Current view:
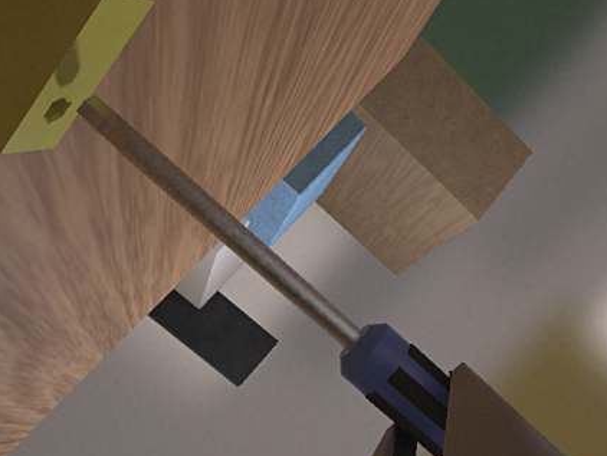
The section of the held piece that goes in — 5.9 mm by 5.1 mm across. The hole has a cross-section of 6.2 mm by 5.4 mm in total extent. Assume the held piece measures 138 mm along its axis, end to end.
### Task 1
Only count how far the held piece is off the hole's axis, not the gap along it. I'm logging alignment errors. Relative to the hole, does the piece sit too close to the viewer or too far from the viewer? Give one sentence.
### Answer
It sits too close to the viewer.
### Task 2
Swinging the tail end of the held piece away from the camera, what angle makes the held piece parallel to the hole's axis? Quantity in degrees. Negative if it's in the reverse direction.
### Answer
-3
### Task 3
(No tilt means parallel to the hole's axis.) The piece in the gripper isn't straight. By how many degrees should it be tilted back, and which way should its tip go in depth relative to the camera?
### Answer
3°, tip away from the camera
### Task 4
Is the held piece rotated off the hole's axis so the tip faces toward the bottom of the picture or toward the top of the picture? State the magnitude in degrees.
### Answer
0°
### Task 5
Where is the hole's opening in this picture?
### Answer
(57, 109)
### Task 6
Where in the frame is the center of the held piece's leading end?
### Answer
(86, 104)
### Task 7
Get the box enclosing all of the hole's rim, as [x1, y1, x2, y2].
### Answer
[45, 98, 68, 121]
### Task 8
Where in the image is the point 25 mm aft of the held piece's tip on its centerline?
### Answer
(187, 193)
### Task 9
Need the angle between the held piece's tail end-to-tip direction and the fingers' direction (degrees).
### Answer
90°
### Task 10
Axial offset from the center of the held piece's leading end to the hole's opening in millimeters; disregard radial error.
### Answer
3.7 mm
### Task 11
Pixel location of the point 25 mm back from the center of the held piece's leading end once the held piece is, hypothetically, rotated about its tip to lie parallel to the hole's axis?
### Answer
(187, 192)
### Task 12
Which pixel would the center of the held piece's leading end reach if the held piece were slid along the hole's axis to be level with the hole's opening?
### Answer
(70, 91)
